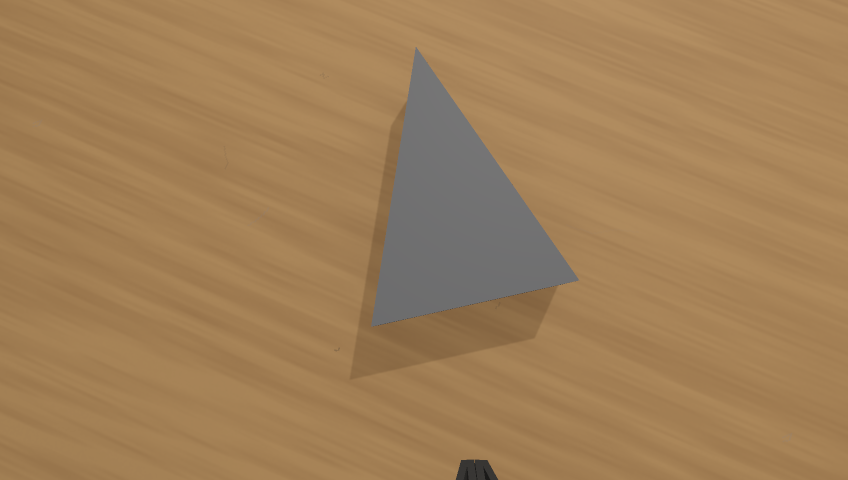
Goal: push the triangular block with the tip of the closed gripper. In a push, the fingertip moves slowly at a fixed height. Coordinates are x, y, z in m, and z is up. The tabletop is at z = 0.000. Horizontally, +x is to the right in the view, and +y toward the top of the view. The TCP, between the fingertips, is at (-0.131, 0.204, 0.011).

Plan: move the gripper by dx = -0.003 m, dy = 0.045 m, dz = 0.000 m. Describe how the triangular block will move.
It slides along with almost no turn.

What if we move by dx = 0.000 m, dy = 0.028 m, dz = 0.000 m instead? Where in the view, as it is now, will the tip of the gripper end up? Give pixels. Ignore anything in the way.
(472, 348)
